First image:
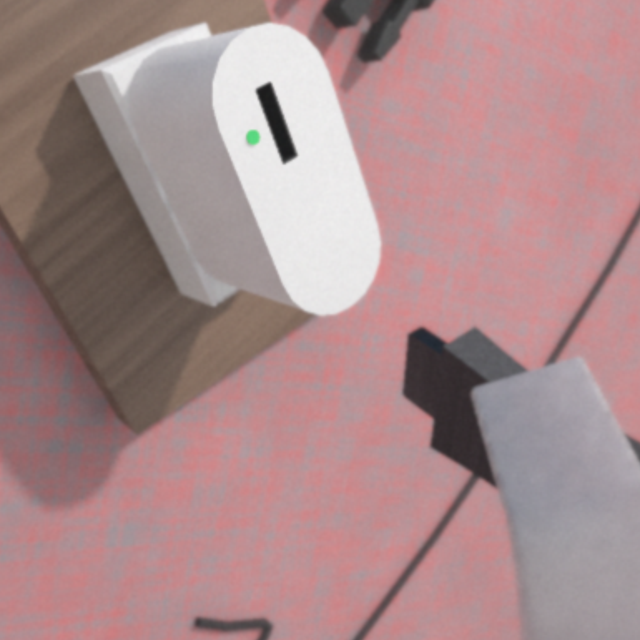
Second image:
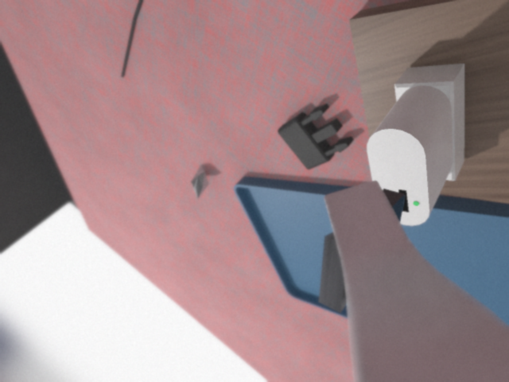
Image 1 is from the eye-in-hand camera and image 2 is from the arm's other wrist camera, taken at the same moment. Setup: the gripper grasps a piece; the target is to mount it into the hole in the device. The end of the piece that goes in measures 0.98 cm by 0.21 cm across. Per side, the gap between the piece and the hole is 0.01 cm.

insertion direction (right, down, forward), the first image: [-0.58, -0.26, 0.78]
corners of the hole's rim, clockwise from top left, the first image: [256, 90], [270, 83], [296, 155], [283, 162]
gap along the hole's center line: 2.91 cm
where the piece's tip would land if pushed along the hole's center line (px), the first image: [278, 313]

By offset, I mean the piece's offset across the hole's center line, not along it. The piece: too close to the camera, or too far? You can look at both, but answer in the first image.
Too far

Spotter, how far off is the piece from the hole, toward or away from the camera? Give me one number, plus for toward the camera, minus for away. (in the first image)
-5.1 mm
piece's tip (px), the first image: [410, 361]

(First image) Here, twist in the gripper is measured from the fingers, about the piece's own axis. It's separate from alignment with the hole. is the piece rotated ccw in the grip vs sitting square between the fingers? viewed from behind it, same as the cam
no

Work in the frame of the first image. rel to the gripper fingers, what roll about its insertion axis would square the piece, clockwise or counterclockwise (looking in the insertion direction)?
counterclockwise
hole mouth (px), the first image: [277, 123]
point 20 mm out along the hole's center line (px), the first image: [369, 122]
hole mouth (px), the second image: [403, 201]
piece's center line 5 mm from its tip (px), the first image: [442, 383]

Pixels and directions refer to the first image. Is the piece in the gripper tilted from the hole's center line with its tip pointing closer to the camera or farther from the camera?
closer

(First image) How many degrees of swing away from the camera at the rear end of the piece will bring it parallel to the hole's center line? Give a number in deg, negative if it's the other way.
-12
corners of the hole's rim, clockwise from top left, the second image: [399, 189], [406, 190], [408, 212], [401, 210]
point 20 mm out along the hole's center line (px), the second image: [382, 240]
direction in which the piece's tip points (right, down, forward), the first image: [-0.65, -0.52, 0.56]

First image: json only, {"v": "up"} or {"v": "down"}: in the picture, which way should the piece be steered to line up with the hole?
{"v": "up"}

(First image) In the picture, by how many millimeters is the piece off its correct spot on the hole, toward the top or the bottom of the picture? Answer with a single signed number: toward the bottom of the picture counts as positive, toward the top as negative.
+25.7 mm

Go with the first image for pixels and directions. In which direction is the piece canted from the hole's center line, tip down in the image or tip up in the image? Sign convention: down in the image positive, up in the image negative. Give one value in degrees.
-16

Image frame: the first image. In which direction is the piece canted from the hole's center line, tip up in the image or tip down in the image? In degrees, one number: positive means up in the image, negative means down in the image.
16

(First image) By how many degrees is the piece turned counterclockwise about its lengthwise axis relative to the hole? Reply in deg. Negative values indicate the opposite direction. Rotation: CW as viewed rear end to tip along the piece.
-8
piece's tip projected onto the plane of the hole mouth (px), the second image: [433, 147]
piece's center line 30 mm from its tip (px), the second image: [342, 266]
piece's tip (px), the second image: [398, 210]
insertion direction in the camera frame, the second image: [0.58, -0.63, 0.53]
